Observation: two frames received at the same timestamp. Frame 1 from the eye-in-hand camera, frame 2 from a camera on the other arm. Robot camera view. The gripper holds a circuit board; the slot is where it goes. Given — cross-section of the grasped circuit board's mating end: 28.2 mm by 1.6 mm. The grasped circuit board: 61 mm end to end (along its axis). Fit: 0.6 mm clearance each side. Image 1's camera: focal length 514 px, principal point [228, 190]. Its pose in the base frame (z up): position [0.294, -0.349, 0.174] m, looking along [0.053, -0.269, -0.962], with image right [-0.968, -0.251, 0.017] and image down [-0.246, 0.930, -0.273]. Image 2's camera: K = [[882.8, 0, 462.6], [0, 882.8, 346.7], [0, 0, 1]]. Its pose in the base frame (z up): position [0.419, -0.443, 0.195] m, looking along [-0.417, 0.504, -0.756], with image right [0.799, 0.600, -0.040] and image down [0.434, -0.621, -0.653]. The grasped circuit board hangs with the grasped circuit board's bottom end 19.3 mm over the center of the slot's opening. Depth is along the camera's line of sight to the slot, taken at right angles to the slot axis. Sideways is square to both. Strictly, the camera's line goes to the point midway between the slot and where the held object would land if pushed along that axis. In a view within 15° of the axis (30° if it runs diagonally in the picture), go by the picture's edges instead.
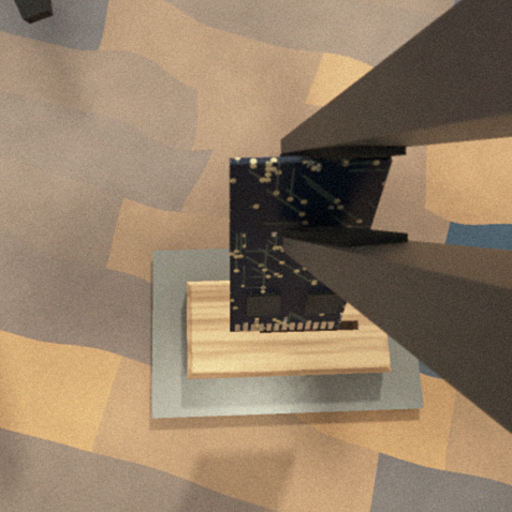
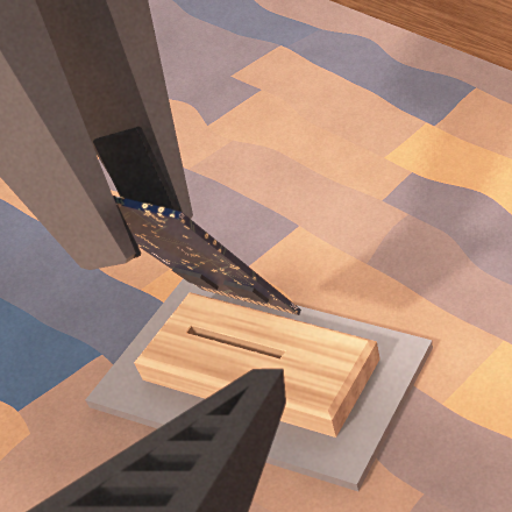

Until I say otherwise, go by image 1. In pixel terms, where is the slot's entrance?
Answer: [308, 326]
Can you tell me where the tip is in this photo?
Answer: [283, 327]
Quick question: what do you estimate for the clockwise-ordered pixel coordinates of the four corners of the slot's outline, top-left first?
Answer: [259, 323], [357, 320], [358, 330], [259, 333]
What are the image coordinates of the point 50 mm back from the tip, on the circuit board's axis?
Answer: [304, 200]
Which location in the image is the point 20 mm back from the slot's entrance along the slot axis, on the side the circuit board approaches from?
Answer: [321, 325]
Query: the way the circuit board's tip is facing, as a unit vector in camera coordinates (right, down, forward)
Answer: [0.00, 0.68, 0.74]
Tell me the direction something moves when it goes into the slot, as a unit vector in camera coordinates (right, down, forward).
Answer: [-0.02, 0.27, 0.96]
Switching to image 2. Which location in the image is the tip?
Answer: [251, 299]
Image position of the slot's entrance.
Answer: [234, 341]
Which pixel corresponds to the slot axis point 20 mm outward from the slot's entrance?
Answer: [216, 289]
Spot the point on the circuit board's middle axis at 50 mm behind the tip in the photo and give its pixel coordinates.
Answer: [146, 222]
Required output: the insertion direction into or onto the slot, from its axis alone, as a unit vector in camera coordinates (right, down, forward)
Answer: [0.04, 0.65, 0.76]
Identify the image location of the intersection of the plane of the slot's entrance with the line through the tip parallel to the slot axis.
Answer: [267, 349]
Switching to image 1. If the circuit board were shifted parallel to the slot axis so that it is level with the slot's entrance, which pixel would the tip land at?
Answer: [276, 328]
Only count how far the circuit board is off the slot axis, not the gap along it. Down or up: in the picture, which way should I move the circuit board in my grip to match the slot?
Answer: up
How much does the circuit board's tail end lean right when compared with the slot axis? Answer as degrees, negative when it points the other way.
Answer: -1.0
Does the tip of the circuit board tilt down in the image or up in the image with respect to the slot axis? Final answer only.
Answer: Down
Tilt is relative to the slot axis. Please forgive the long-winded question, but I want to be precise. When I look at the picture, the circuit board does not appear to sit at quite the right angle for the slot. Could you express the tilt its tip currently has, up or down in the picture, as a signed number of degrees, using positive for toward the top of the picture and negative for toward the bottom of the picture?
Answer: -26.8°
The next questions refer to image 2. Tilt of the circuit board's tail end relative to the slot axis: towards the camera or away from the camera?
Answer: Towards
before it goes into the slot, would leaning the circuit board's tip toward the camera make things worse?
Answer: no
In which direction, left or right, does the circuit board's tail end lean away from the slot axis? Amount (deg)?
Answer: Left, 17.8 degrees
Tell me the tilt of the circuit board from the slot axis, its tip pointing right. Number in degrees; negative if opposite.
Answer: +17.8
